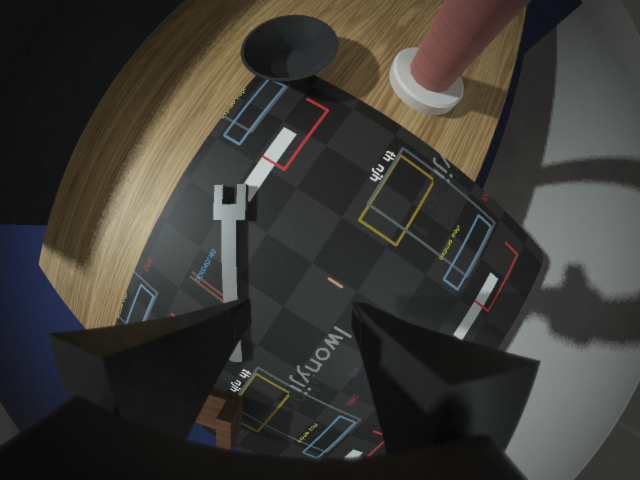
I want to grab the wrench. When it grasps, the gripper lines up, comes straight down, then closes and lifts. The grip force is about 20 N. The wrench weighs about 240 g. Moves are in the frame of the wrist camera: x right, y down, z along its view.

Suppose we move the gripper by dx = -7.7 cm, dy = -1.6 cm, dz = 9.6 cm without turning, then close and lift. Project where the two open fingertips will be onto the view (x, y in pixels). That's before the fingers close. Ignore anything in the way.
[204, 266] and [260, 269]

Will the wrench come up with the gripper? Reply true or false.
true
